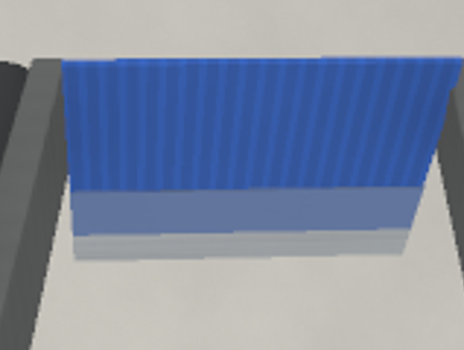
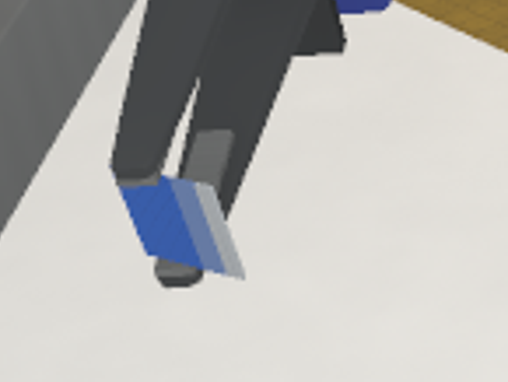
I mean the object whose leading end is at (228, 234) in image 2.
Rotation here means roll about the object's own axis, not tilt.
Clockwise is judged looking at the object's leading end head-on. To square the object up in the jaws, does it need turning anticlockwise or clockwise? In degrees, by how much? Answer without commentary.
Anticlockwise, 3.8°
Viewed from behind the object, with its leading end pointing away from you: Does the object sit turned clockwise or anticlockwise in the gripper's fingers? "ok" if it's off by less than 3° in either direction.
Anticlockwise
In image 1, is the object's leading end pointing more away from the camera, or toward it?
Away
